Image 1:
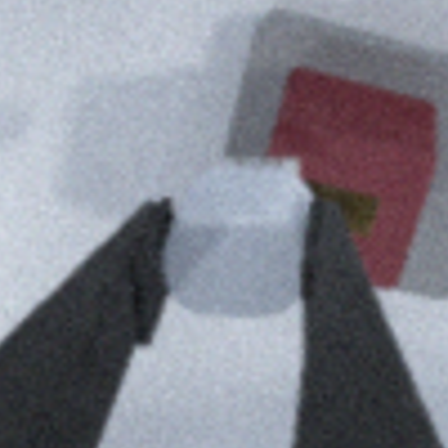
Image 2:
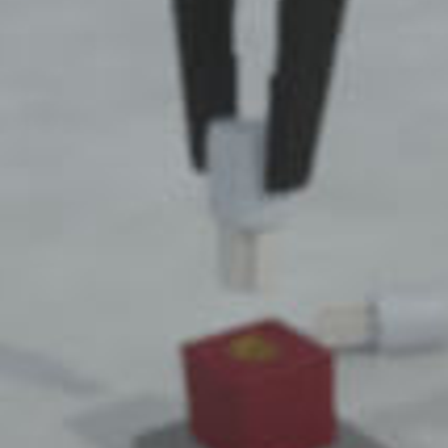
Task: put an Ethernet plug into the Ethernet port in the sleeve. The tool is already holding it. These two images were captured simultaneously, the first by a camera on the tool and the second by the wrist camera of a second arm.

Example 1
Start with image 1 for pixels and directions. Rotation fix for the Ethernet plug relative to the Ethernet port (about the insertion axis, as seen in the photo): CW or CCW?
CW
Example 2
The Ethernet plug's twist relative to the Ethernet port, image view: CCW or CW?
CCW
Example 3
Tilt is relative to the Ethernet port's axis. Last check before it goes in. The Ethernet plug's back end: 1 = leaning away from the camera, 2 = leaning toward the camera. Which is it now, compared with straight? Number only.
2
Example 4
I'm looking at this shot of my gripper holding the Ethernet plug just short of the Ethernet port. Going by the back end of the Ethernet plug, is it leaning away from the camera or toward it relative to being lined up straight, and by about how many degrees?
Toward the camera, 7°
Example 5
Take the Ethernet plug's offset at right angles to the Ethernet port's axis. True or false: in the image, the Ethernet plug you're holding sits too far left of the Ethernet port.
True
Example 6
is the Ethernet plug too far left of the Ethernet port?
yes
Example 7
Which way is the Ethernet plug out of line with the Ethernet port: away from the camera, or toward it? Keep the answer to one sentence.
It is out of line toward the camera.
